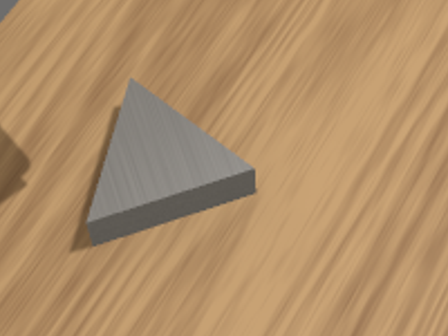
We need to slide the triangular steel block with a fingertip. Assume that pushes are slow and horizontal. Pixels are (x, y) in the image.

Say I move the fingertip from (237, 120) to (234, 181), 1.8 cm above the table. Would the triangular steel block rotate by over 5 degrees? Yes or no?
Yes
